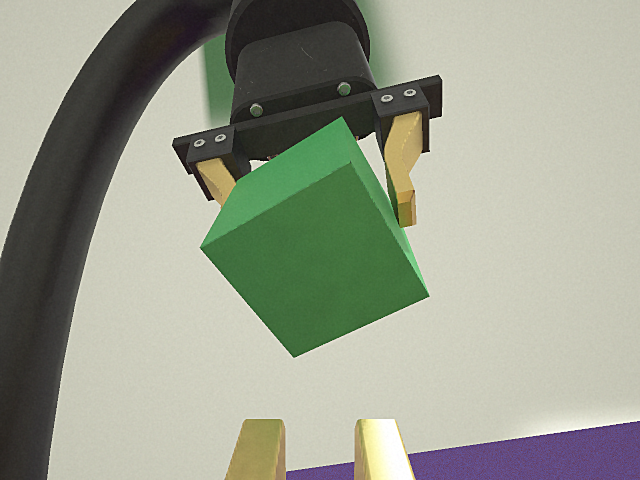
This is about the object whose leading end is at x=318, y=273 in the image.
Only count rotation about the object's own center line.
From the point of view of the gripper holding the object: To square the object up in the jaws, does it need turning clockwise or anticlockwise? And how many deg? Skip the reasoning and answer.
Anticlockwise, 18°
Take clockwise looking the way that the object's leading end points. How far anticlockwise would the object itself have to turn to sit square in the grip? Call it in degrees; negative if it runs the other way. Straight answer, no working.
18
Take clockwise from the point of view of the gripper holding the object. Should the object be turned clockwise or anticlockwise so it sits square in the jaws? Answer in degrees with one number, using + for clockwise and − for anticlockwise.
-18
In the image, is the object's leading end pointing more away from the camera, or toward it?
Toward
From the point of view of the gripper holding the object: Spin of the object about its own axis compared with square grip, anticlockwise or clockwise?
Clockwise
